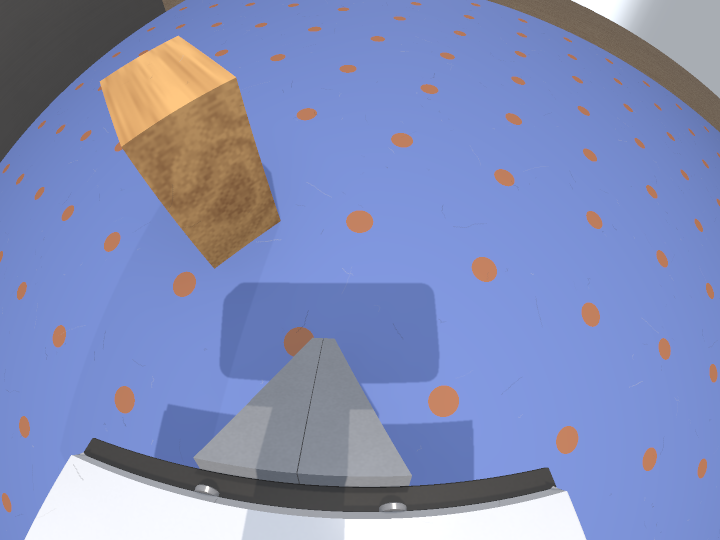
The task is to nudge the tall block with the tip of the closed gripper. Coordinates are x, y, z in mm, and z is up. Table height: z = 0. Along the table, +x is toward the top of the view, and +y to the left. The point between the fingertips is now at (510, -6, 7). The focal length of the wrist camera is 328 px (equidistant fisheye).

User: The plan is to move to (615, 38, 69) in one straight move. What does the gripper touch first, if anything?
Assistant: The tall block
